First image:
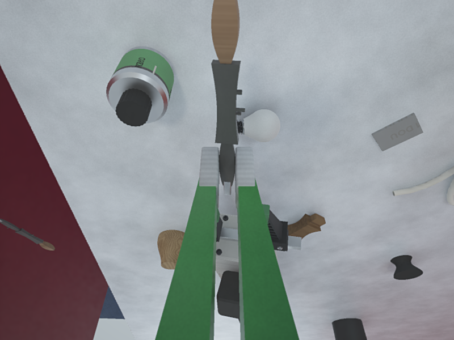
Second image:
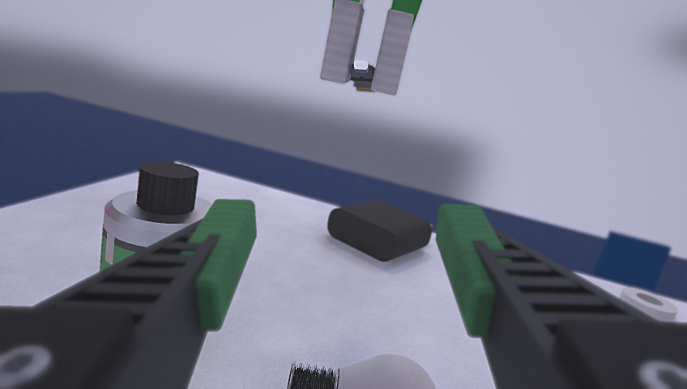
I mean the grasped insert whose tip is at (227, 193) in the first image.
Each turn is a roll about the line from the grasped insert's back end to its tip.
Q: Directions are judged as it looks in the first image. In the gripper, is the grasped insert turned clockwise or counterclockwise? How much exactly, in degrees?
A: Clockwise, 7.8 degrees

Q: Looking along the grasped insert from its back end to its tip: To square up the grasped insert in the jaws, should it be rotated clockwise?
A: No

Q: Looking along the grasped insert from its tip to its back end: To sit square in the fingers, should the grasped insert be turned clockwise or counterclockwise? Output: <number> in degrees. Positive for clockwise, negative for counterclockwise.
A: 7.8
